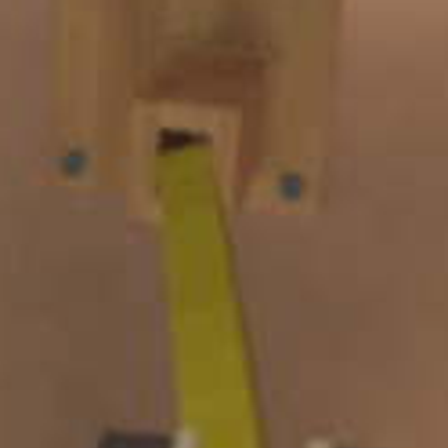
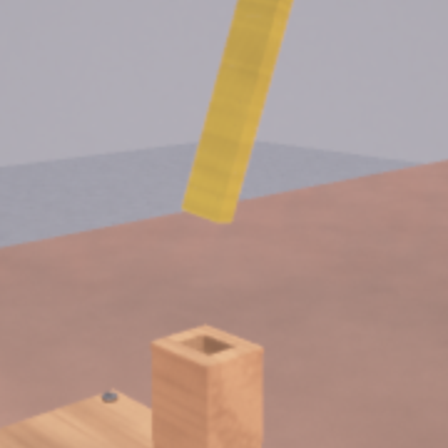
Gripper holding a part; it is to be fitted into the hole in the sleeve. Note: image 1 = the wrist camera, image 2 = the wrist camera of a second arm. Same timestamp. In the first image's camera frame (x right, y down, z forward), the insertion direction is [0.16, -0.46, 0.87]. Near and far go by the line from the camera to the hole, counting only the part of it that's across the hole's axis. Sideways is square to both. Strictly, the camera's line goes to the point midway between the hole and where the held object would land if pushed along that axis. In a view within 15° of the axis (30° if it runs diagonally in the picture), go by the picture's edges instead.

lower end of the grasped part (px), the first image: [190, 181]
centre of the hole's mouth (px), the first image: [182, 165]
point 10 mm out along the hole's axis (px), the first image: [171, 183]
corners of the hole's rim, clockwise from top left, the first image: [158, 127], [211, 133], [206, 202], [154, 196]
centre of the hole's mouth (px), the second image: [206, 343]
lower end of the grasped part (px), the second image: [206, 215]
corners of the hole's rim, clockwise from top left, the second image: [177, 341], [204, 332], [236, 345], [209, 355]
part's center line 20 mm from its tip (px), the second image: [229, 131]
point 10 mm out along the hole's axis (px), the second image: [206, 301]
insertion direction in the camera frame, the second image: [0.00, 0.98, 0.20]
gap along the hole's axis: 27.8 mm
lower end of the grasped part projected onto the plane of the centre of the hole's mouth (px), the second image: [206, 330]
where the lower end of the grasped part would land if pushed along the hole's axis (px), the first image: [220, 129]
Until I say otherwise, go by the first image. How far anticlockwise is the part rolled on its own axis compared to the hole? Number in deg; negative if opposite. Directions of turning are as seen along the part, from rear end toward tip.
19
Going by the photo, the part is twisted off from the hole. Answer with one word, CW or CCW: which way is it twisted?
CCW
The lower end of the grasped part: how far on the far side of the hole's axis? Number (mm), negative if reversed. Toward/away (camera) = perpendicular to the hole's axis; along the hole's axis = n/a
-8.0
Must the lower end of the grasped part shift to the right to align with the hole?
no
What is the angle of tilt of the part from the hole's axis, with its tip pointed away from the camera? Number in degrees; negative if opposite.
-1
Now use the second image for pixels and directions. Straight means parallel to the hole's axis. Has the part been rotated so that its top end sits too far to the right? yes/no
yes
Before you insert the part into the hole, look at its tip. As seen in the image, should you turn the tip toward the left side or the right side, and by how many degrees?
The right side, 15 degrees
